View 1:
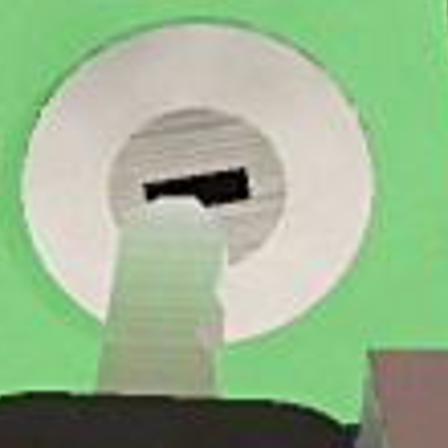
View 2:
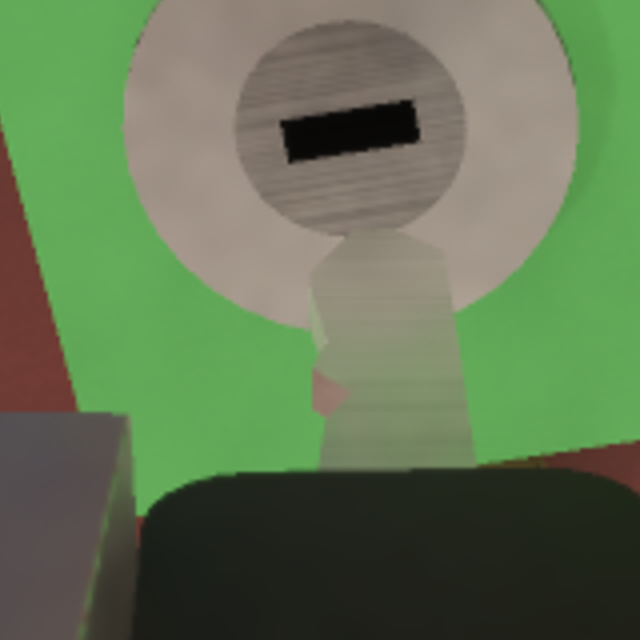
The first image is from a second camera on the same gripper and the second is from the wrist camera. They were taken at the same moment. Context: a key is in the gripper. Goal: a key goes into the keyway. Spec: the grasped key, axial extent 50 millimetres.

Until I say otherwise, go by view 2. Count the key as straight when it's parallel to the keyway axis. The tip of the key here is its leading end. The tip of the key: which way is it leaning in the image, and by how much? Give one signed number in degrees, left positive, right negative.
3°
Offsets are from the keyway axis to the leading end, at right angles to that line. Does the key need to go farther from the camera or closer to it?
Closer to the camera, by 3 mm.
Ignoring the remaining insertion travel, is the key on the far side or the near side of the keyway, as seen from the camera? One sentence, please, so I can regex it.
It is on the far side.
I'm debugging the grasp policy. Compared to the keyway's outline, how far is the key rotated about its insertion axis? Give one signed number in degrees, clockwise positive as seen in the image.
11°
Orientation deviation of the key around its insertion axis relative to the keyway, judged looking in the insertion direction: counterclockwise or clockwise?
clockwise
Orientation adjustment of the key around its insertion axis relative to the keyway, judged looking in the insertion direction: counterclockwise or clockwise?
counterclockwise
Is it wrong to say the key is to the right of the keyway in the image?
No
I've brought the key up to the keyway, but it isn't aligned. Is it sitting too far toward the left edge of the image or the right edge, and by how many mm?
The right edge, 2 mm
